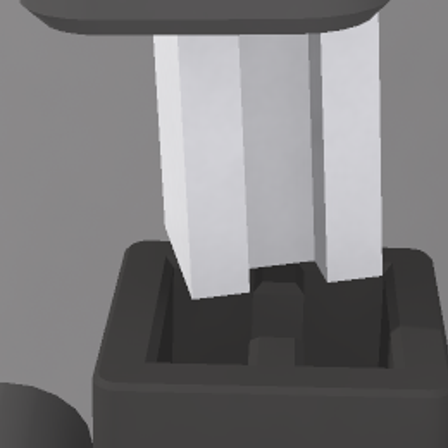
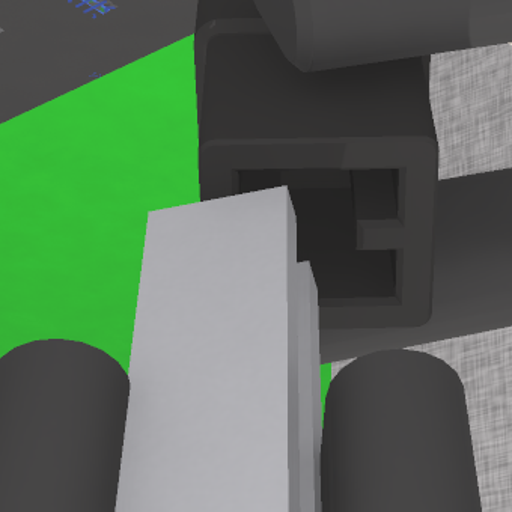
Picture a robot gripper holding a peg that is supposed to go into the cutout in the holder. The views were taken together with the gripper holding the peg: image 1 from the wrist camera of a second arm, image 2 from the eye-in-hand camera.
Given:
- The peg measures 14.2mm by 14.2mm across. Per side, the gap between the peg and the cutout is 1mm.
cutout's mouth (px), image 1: (277, 308)
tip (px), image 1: (269, 250)
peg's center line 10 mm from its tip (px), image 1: (265, 128)
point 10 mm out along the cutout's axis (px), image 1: (282, 180)
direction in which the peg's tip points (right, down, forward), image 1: [0.01, 0.94, 0.33]
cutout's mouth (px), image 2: (319, 239)
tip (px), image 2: (235, 252)
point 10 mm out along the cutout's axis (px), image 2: (322, 299)
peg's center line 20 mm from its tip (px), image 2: (228, 394)
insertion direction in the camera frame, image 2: [-0.04, -0.49, 0.87]
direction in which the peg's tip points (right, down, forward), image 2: [-0.03, -0.55, 0.83]
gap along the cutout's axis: 0.8 mm
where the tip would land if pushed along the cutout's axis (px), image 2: (235, 247)
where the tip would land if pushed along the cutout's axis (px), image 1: (269, 259)
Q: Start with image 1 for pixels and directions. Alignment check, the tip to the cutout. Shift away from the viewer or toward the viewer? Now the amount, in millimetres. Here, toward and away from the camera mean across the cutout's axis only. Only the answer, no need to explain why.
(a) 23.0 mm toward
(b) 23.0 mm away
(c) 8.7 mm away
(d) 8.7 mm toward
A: d
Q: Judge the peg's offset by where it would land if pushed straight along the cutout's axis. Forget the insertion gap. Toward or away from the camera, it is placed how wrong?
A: Too far away from the camera
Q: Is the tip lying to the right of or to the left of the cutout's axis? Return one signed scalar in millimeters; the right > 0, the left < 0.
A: -0.8
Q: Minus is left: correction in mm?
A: 0.8 mm
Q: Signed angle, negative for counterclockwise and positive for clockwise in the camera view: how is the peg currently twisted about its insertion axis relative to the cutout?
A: -12°
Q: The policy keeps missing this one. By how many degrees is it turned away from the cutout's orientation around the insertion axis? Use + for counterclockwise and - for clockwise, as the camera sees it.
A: 12°
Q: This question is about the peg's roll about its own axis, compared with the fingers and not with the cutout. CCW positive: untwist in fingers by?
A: -16°
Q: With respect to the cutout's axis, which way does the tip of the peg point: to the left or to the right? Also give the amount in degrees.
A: right, 4°
